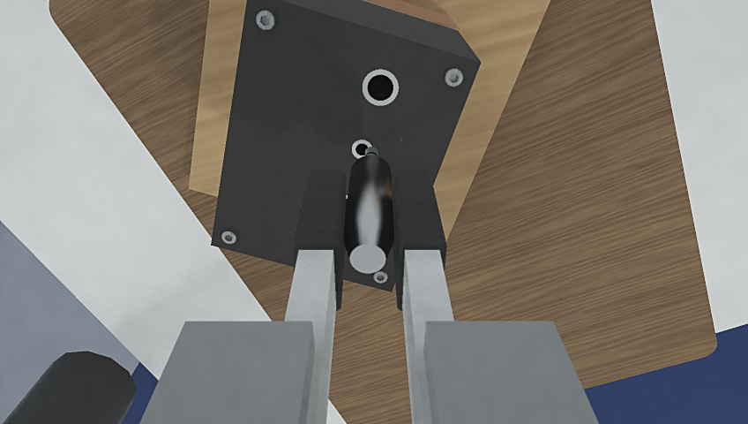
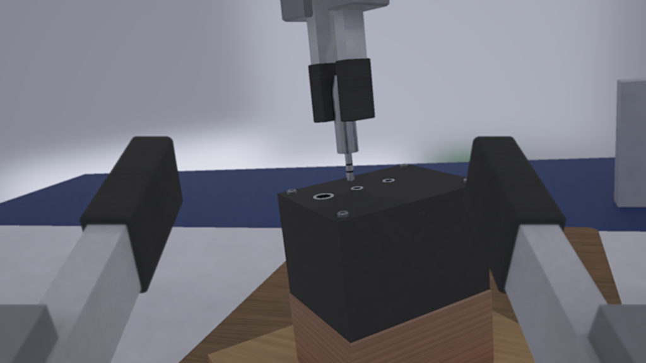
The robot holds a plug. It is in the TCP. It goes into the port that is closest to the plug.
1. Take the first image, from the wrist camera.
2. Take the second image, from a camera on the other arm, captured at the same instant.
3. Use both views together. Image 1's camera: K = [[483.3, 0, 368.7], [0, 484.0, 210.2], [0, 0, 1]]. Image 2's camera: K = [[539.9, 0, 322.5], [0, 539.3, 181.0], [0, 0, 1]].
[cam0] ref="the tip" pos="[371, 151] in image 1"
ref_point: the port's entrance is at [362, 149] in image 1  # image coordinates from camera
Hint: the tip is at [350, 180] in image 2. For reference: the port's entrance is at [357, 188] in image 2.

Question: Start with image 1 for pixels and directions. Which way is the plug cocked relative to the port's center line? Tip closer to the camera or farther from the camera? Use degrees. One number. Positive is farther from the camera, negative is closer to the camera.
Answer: -1.4

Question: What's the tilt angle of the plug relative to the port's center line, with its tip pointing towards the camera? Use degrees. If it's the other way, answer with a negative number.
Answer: 1.4

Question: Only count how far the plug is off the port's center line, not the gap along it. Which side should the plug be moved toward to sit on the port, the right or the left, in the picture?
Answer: left

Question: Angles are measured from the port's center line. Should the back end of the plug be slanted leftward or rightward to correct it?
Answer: It should be slanted leftward.

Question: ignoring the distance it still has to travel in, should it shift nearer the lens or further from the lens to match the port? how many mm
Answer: further from the lens, 1 mm

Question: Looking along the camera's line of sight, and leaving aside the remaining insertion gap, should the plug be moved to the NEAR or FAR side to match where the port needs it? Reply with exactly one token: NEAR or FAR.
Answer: FAR
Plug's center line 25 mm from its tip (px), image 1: [370, 194]
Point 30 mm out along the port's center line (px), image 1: [354, 197]
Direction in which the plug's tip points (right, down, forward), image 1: [0.02, -0.50, 0.86]
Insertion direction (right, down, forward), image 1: [0.05, -0.48, 0.88]
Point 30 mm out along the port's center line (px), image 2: [351, 126]
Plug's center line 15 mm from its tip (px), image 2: [347, 150]
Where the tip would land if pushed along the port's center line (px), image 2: [351, 187]
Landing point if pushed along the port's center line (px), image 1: [372, 147]
